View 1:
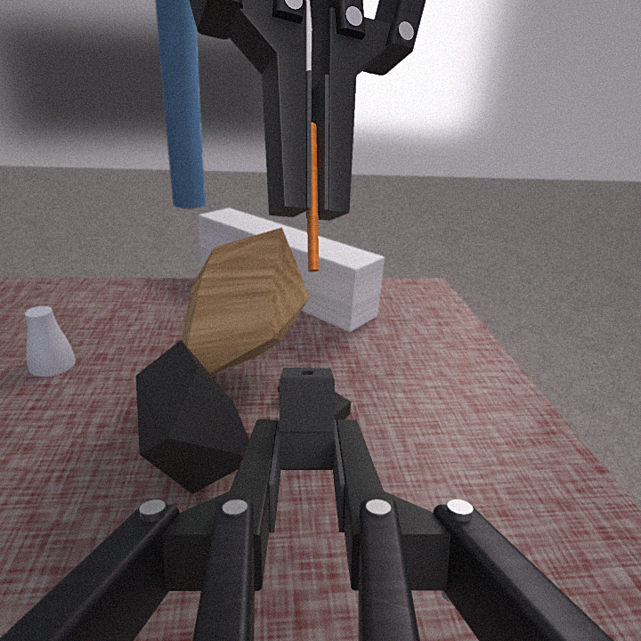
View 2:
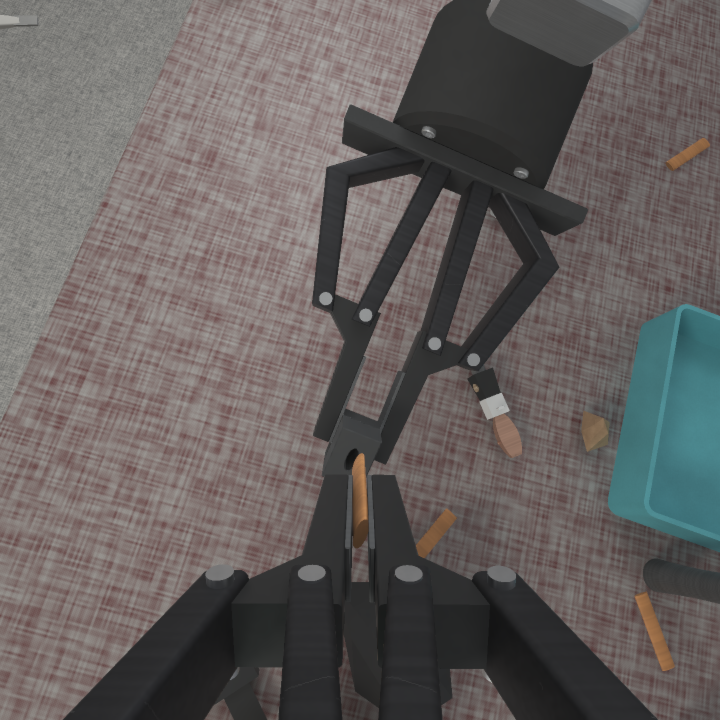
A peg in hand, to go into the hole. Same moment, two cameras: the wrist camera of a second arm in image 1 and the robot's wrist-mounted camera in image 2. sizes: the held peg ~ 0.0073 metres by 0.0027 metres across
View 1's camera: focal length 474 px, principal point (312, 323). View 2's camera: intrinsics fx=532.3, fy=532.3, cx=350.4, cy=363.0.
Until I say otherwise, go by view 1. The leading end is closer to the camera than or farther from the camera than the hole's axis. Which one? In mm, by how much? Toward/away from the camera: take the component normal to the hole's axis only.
Closer, 9.1 mm
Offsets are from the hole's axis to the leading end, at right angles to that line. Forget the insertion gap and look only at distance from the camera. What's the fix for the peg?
Move it away from the camera.
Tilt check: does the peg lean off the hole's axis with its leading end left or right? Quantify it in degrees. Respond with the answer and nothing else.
Right, 1.3 degrees
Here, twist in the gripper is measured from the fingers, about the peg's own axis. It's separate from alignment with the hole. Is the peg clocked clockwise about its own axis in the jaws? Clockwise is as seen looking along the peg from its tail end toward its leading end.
Yes
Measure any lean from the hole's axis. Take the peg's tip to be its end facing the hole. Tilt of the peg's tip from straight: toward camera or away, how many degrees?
Toward, 1.8°
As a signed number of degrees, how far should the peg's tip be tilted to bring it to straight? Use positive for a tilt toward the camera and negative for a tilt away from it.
-1.8°
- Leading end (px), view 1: (313, 270)
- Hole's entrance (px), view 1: (307, 372)
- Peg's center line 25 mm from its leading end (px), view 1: (311, 171)
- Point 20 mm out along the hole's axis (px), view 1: (307, 299)
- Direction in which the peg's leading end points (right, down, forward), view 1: [0.02, 1.00, 0.02]
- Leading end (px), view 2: (358, 465)
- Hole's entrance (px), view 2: (351, 459)
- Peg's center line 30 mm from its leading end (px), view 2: (360, 520)
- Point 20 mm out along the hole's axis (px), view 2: (351, 484)
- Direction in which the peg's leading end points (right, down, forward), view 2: [0.00, -0.22, 0.97]
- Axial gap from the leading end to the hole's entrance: 27.3 mm
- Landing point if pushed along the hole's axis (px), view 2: (357, 433)
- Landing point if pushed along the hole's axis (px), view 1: (313, 377)
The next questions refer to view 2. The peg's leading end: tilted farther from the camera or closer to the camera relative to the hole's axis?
Closer
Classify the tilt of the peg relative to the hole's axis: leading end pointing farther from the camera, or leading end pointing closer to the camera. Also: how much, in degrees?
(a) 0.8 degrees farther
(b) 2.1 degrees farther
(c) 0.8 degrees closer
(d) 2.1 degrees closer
d
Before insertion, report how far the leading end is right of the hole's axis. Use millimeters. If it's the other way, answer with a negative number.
2.1
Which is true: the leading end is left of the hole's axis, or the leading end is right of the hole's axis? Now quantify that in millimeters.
Right, 2.1 mm
